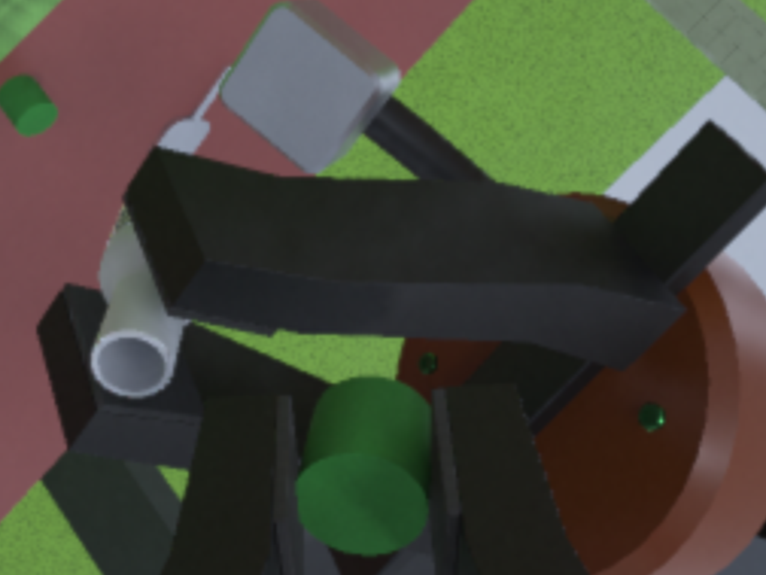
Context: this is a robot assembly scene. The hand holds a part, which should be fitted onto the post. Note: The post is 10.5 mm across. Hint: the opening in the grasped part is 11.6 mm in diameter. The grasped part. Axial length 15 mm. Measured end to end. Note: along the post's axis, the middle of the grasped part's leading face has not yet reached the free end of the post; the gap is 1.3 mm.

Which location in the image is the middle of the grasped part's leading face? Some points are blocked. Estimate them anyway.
[374, 423]
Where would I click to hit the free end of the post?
[131, 365]
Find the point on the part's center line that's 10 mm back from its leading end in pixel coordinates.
[365, 475]
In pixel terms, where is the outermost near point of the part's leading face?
[383, 375]
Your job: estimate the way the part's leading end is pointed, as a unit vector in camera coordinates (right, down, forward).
[0.13, -0.50, 0.85]
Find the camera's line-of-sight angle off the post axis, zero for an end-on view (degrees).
37.1
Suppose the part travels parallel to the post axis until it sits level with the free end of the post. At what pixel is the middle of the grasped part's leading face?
[374, 417]
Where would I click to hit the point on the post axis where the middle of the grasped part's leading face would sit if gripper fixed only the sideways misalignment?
[129, 371]
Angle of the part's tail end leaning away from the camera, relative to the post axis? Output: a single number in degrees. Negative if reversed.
+1.9
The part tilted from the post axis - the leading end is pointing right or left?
Right
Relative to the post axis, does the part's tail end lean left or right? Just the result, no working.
Left
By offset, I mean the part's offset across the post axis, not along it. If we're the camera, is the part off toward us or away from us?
away from us
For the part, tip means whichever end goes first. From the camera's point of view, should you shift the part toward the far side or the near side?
The near side
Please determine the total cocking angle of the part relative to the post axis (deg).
8.8
